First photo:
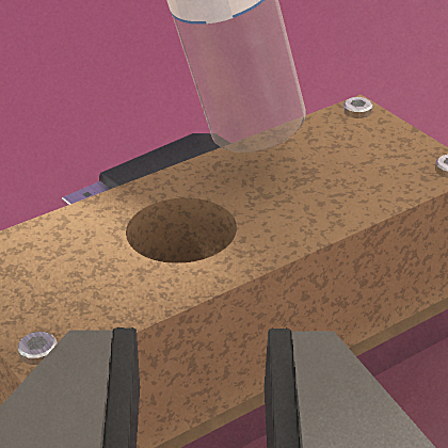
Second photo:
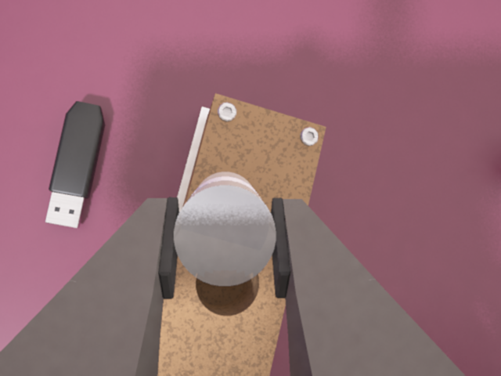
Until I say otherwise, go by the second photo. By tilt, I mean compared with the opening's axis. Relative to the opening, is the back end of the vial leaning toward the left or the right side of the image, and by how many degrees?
Toward the left side, 7 degrees
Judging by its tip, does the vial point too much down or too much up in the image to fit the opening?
up
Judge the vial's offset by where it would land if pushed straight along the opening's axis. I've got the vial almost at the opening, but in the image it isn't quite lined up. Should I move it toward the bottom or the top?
bottom
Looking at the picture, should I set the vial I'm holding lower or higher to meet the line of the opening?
lower
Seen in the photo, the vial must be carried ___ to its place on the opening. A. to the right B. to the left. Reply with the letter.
A
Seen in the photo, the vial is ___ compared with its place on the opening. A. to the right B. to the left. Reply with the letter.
B
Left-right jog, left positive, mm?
-2.3 mm
